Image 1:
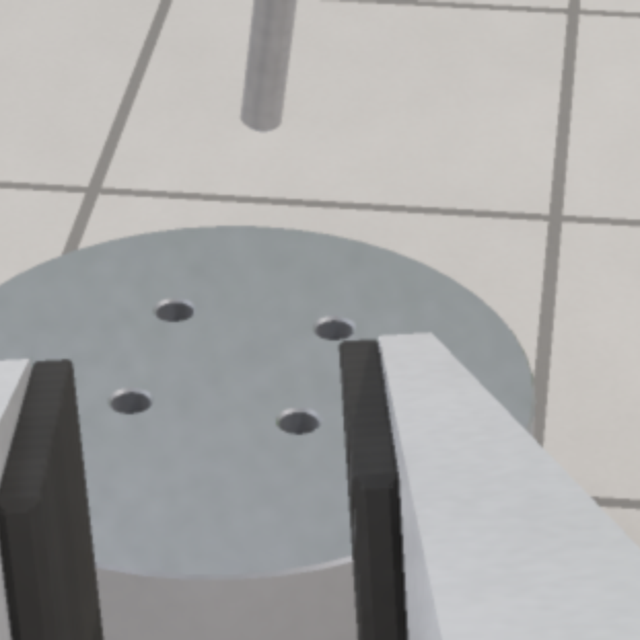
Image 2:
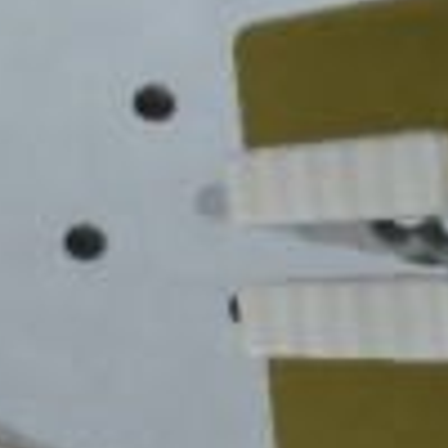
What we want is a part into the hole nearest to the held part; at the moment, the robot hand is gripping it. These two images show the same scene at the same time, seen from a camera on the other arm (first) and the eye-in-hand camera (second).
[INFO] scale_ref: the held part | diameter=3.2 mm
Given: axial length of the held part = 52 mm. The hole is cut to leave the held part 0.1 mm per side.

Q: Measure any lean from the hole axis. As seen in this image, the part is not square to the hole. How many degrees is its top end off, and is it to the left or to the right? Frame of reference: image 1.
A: 7.2 degrees, to the right
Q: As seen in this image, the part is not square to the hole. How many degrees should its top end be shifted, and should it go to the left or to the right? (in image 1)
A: 7.2 degrees, to the left
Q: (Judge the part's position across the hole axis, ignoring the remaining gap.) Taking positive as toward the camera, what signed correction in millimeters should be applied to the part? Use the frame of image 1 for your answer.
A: -1 mm
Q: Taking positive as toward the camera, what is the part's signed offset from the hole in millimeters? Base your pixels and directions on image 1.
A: +1 mm
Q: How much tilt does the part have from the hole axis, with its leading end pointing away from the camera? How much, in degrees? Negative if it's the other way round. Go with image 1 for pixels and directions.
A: 5.0
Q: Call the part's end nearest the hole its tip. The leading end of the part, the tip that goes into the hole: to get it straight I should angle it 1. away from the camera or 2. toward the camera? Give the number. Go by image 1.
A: 2
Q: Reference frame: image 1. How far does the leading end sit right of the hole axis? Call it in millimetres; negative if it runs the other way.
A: -3
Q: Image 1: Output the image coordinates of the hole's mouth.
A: (298, 421)
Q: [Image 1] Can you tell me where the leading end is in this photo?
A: (260, 122)
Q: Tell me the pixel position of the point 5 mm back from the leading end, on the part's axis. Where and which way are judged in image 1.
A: (267, 65)
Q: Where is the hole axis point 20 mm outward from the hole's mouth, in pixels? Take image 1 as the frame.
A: (295, 212)
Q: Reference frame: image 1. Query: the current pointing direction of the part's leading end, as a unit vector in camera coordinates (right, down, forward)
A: [-0.14, 0.71, 0.69]
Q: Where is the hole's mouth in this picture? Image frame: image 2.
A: (86, 242)
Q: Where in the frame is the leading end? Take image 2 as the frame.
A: (217, 201)
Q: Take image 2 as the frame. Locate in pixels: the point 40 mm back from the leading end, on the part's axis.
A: (424, 240)
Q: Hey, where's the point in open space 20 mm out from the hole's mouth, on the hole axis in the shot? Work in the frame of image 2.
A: (179, 237)
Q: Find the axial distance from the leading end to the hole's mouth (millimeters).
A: 28 mm
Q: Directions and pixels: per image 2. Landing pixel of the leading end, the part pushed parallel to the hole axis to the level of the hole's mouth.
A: (80, 214)
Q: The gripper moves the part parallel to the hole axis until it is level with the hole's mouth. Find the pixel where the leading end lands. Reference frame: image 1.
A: (268, 428)
